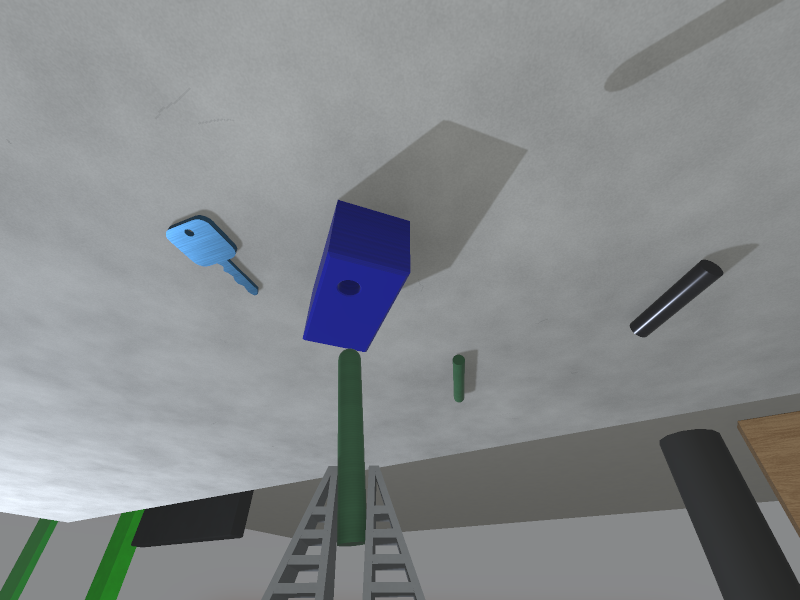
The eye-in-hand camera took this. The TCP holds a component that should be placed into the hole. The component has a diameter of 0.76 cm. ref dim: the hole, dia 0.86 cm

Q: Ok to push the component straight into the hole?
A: No. Swing the component's tail end 6° left, pivoting on its tip. Shift the component 2.7 mm left and 1.2 mm to the near side. Then slide it straight in.
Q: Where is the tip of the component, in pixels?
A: (349, 350)
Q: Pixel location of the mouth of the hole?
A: (349, 288)
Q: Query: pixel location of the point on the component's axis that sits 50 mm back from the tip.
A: (352, 516)
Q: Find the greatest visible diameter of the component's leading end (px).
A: 10 px
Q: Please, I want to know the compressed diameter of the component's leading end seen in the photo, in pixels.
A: 5 px
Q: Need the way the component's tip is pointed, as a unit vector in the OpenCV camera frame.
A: [-0.08, -0.78, 0.62]
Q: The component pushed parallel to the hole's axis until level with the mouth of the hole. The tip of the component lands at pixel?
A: (356, 291)
